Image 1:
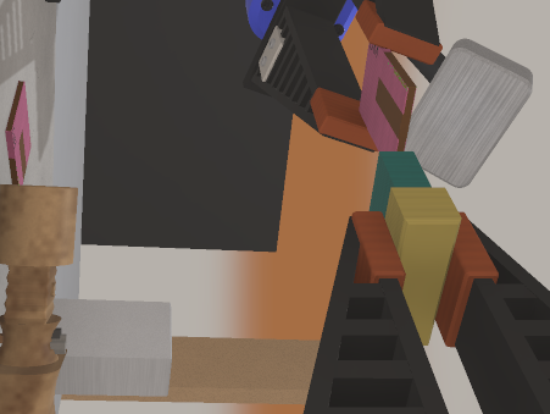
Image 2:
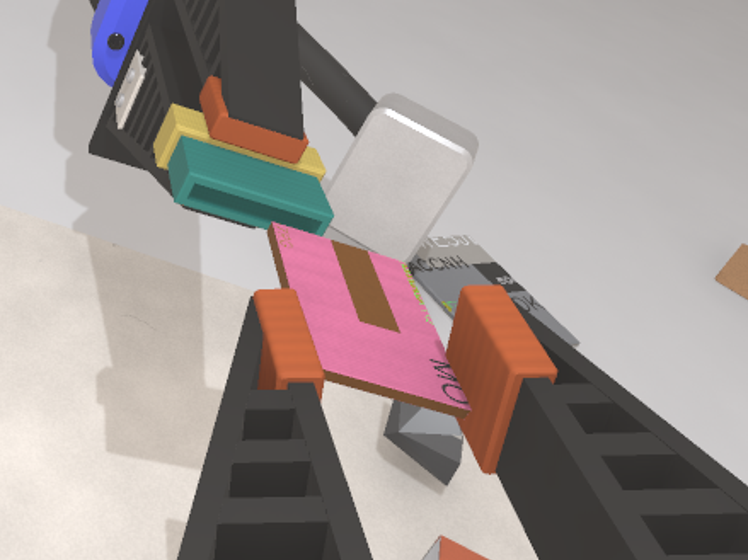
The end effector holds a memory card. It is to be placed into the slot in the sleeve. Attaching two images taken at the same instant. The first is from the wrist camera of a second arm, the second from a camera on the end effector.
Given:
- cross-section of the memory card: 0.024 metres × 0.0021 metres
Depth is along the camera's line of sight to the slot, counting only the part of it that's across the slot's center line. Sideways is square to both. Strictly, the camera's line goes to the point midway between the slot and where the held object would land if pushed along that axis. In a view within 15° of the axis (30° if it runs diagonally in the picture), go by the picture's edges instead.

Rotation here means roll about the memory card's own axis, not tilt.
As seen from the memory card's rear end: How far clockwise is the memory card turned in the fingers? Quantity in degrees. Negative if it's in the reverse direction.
20
